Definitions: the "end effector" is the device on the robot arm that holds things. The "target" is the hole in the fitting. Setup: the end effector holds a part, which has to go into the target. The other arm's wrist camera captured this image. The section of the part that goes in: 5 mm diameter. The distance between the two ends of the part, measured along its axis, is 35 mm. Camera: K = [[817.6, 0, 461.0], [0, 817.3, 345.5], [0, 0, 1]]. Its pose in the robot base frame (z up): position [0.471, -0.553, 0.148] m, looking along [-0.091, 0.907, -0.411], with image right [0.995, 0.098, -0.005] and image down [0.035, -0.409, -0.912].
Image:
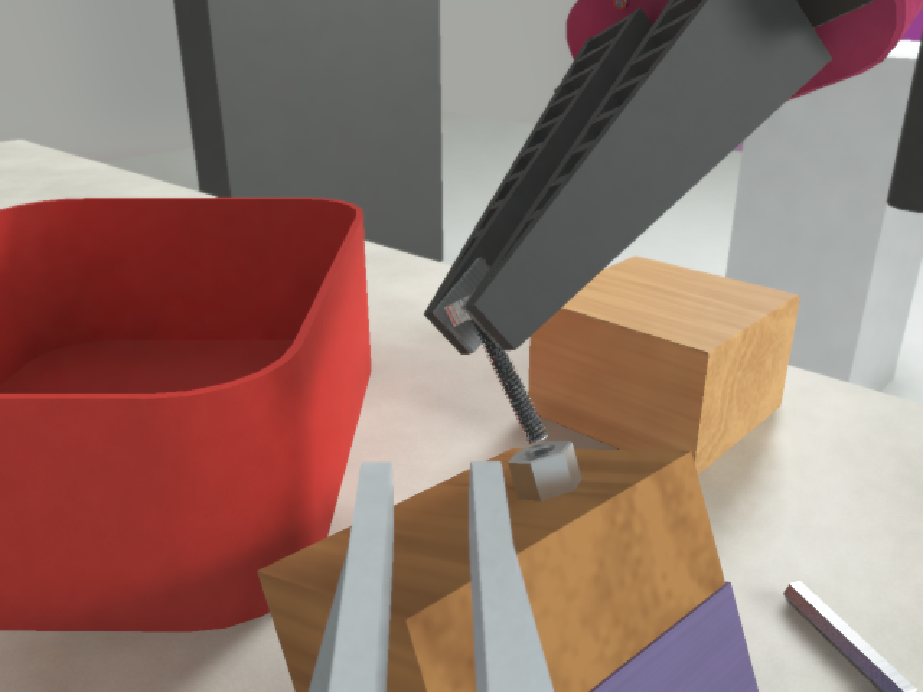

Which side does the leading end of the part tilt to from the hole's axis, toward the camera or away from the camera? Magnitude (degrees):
toward, 3°
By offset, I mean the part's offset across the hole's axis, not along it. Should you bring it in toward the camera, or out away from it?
In toward the camera
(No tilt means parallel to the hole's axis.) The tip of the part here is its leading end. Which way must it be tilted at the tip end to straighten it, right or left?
left
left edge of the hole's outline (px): [525, 454]
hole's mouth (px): [539, 450]
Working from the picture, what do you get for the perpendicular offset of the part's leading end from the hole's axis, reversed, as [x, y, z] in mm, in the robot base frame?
[0.0, -6.3, 1.9]
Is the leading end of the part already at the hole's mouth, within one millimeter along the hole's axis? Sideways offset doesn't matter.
yes
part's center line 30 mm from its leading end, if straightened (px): [502, 308]
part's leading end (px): [538, 439]
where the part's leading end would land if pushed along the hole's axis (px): [539, 443]
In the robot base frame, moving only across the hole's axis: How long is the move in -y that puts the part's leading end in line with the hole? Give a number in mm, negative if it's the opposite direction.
6.3
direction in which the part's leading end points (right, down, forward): [0.44, 0.90, 0.04]
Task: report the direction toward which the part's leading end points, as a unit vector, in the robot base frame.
[0.46, -0.29, -0.84]
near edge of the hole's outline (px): [540, 454]
